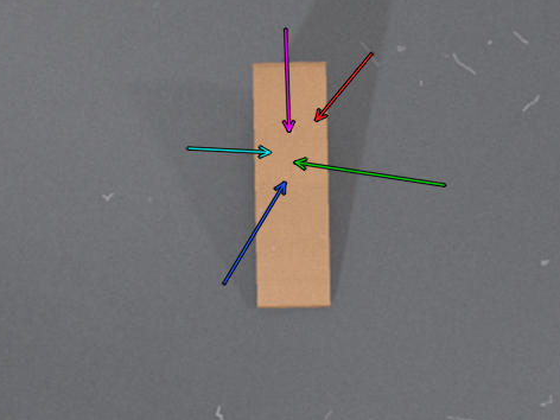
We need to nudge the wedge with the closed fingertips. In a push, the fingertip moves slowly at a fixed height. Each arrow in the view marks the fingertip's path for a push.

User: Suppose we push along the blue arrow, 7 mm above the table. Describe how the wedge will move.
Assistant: It slides, and turns counterclockwise by about 20° (seen from above).
